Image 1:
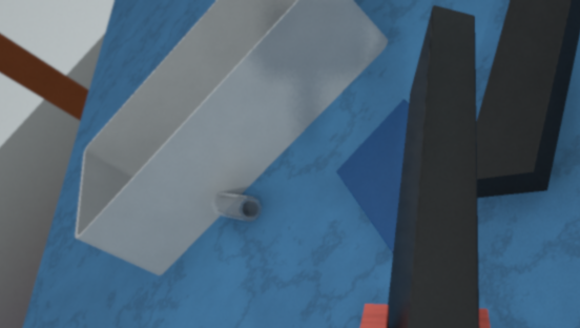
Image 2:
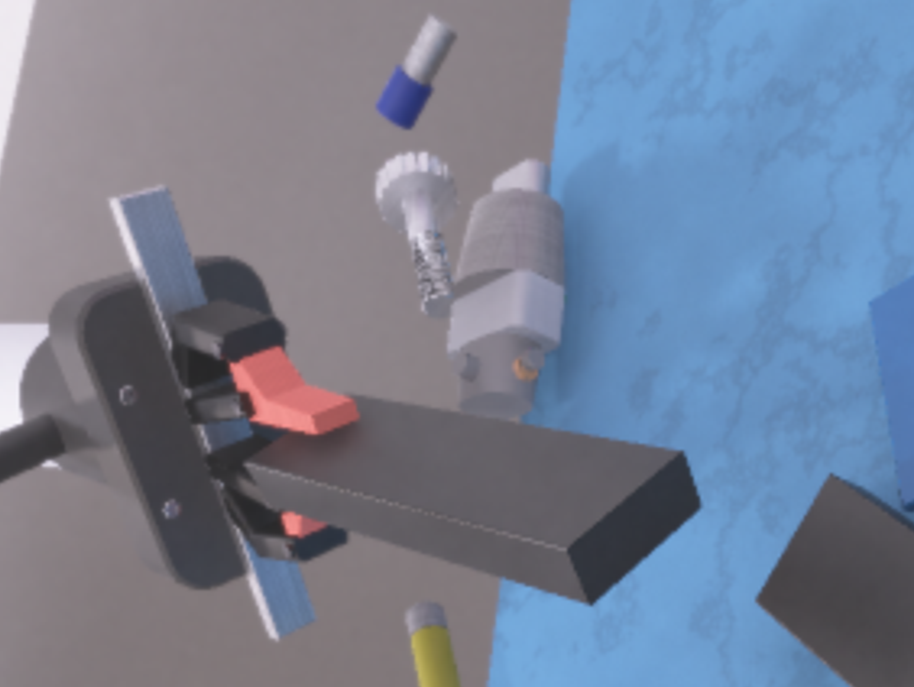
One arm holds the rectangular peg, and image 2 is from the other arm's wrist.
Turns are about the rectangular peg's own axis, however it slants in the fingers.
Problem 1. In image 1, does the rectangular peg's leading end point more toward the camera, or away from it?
Away

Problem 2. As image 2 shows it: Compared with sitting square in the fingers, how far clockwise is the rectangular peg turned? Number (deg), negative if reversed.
-11

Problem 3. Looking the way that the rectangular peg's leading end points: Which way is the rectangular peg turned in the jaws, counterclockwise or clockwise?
Clockwise

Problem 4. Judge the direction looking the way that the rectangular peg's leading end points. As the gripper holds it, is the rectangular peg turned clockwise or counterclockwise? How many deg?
11° clockwise
